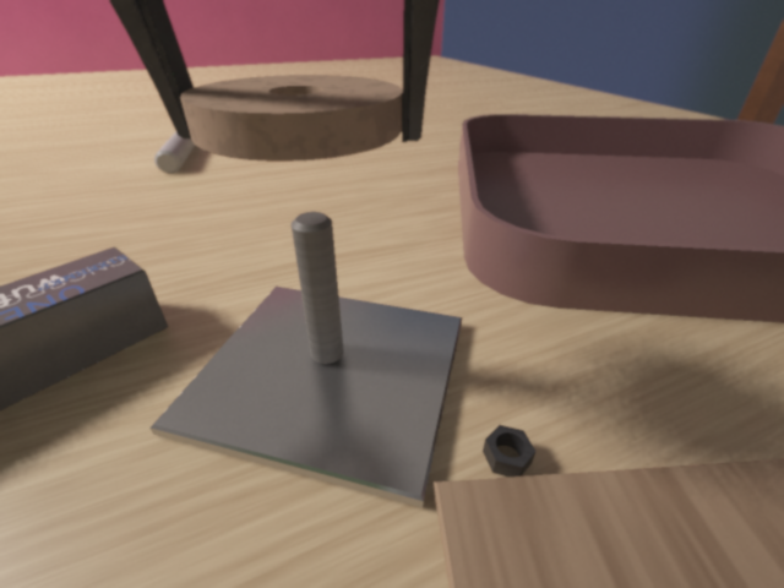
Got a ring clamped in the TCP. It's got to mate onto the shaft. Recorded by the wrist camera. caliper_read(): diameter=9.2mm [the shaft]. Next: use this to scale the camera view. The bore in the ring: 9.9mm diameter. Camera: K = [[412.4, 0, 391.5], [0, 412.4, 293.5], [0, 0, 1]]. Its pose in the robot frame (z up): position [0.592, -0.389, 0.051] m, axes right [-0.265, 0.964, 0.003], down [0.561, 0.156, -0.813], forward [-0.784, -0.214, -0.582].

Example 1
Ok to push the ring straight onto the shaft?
Yes. It's lined up and straight, so guide it straight on.
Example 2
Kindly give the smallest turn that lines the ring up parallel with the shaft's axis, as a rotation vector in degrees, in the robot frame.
[0, 0, 0]
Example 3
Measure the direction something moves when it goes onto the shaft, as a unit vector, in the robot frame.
[0.00, 0.00, -1.00]
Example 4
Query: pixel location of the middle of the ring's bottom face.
(300, 130)
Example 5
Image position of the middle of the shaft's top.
(311, 217)
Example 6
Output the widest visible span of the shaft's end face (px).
31 px
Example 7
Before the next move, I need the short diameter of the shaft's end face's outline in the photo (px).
13 px
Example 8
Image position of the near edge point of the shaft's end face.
(312, 224)
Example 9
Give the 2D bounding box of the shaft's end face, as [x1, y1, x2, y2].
[295, 211, 326, 224]
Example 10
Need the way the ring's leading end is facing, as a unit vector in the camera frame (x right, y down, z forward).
[-0.01, 0.82, 0.58]
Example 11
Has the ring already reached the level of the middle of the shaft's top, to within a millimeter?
no
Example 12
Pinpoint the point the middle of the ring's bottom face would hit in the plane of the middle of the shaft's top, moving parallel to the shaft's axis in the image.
(311, 218)
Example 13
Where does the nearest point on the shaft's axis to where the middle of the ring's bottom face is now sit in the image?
(300, 130)
